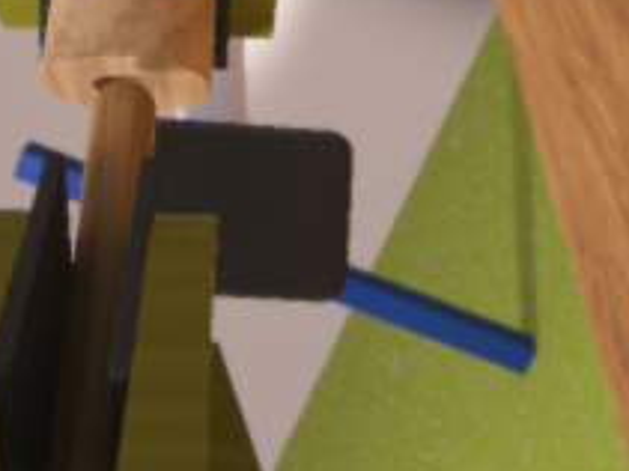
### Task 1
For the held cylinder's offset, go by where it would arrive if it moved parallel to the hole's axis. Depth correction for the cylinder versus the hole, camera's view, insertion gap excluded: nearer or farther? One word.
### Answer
farther
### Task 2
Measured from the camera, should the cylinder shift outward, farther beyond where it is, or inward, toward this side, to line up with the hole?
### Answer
Outward
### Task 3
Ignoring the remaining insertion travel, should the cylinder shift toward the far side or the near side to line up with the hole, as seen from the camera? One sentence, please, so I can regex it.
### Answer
It should shift toward the far side.
